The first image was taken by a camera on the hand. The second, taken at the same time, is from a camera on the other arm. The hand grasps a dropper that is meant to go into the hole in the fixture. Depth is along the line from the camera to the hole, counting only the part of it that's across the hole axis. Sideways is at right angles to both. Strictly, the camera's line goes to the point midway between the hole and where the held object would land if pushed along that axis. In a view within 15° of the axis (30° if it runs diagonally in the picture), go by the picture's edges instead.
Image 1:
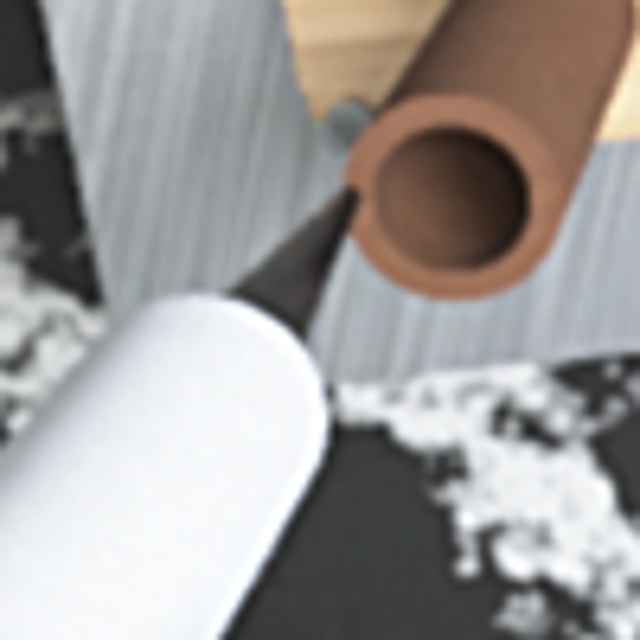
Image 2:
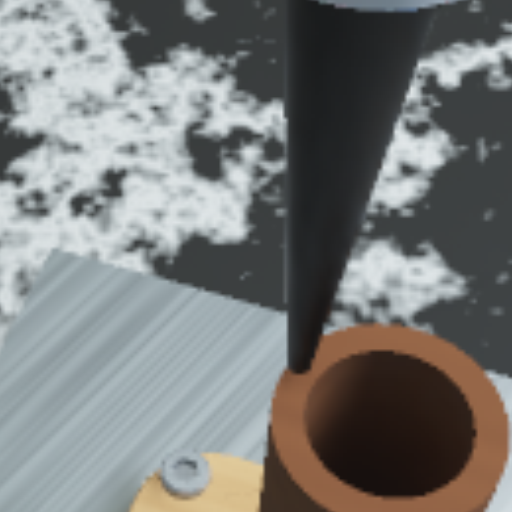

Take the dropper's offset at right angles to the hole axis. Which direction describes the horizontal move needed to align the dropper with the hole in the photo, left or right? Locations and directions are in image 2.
Right
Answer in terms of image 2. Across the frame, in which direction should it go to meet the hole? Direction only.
right
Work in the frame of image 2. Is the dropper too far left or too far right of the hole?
left
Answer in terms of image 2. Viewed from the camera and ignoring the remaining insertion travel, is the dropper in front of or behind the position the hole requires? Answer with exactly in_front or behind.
behind
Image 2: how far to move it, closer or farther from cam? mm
closer, 2.8 mm
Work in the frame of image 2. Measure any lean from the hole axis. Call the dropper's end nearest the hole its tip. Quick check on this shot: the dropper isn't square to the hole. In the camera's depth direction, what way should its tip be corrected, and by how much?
Away from the camera, 2°
